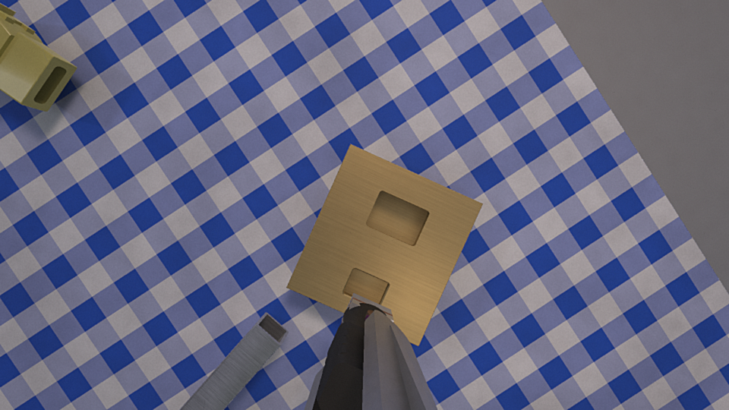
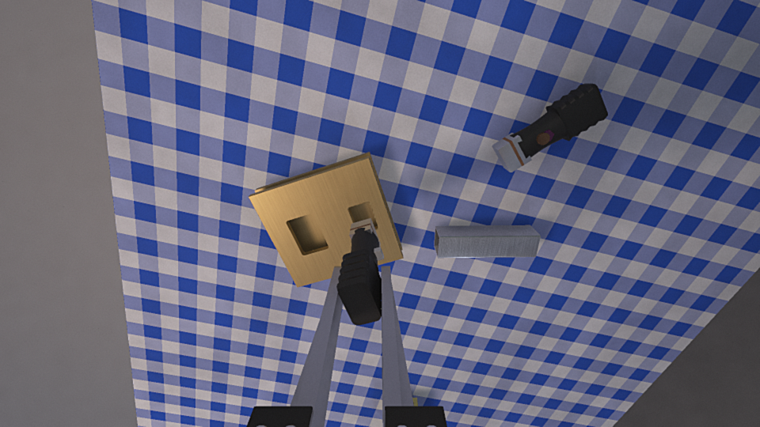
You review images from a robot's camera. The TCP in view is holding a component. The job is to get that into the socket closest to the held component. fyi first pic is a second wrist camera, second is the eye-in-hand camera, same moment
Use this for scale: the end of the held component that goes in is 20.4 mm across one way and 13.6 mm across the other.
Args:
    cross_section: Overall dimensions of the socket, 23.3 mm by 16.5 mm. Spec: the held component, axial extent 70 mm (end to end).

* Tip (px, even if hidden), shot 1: [366, 313]
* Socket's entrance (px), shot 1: [366, 288]
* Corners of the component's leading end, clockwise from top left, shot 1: [354, 293], [389, 309], [379, 332], [343, 316]
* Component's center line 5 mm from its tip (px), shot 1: [366, 316]
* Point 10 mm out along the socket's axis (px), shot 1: [366, 293]
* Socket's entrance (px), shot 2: [363, 218]
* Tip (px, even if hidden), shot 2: [366, 233]
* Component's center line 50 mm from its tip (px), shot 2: [362, 278]
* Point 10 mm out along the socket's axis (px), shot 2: [362, 224]
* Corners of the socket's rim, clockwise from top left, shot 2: [348, 208], [368, 202], [378, 228], [358, 234]
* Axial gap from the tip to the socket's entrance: 28.7 mm
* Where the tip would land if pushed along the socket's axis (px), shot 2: [367, 215]
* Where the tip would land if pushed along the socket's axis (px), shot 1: [365, 295]

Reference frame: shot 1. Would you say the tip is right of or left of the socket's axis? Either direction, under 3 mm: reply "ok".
ok

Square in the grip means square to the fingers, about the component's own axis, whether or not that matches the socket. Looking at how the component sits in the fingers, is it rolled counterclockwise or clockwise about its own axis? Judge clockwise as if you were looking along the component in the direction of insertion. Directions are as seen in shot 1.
Counterclockwise

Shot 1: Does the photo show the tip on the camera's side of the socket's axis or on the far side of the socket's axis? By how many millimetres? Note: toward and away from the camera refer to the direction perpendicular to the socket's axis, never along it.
Far side, 4.1 mm

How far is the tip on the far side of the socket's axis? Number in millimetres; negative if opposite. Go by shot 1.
4.1

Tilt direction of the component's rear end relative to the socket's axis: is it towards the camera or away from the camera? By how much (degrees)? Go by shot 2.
Away, 1°

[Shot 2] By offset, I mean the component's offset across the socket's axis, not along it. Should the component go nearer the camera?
No

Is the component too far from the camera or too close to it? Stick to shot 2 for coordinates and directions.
Too close to the camera, by 3.0 mm.
